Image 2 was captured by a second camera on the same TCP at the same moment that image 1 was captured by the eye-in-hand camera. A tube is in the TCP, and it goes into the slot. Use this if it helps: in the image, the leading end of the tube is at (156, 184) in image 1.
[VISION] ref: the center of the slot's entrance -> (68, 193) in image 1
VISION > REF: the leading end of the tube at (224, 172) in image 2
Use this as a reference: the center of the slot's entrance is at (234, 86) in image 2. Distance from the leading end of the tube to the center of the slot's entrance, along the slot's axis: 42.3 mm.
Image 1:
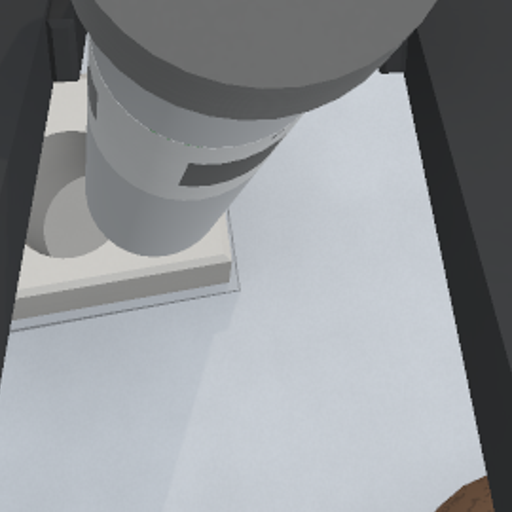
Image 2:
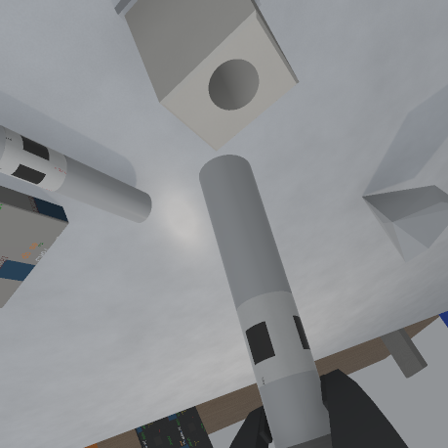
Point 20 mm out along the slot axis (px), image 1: (55, 178)
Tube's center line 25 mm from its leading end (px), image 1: (166, 157)
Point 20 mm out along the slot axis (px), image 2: (249, 117)
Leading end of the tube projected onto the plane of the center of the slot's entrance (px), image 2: (194, 102)
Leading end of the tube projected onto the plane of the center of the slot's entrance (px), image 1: (166, 215)
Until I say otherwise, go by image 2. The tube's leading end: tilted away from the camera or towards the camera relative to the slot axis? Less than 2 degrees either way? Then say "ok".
ok
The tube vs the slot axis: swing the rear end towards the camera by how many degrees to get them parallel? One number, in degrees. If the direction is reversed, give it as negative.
1
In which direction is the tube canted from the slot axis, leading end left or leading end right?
Right
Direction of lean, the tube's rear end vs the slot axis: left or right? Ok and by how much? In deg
6 degrees left
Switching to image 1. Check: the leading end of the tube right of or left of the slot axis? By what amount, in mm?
20 mm right
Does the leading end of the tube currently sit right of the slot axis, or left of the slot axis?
Right
